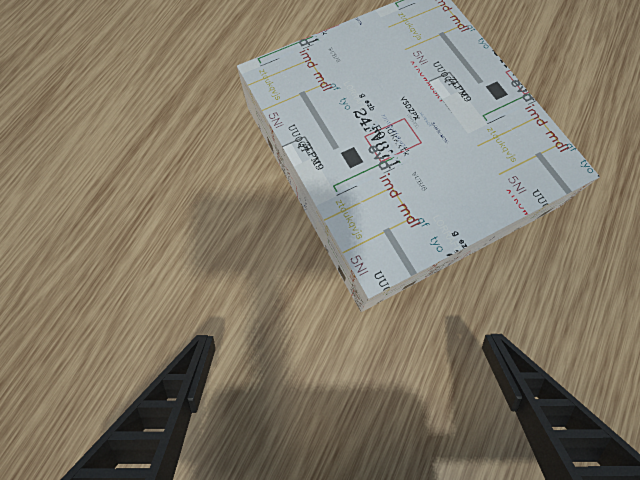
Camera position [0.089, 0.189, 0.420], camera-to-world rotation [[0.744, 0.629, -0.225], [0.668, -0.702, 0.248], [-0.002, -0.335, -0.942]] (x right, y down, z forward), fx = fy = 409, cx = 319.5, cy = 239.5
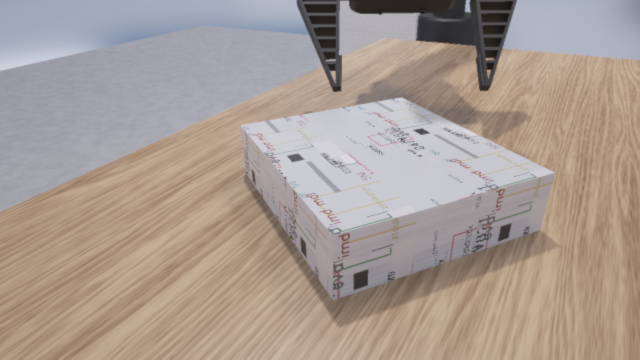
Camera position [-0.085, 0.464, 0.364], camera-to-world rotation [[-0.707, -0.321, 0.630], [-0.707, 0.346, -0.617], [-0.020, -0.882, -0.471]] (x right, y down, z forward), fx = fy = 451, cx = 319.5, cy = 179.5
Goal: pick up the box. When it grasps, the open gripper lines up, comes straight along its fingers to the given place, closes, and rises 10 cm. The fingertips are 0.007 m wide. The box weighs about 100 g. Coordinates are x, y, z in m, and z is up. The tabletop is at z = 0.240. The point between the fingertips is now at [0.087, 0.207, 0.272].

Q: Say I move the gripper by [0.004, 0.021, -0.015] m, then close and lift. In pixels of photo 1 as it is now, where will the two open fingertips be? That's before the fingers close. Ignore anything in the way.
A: [269, 311] and [507, 310]

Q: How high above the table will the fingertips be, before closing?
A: 0.017 m

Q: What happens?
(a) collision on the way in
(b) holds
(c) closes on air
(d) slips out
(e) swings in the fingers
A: c

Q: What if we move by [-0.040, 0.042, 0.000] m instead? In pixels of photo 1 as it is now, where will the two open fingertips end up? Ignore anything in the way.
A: [224, 193] and [460, 192]

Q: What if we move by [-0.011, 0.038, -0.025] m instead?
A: [275, 263] and [490, 262]

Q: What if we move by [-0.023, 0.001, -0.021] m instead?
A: [190, 306] and [418, 305]

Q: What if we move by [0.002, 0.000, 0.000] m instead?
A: [218, 345] and [487, 344]

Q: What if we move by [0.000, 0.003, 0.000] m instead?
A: [220, 335] and [487, 334]

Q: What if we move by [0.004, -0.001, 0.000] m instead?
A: [220, 350] and [490, 349]

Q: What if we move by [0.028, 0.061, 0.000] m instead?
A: [384, 269] and [637, 268]

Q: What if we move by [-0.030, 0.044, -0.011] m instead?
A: [248, 216] and [472, 215]
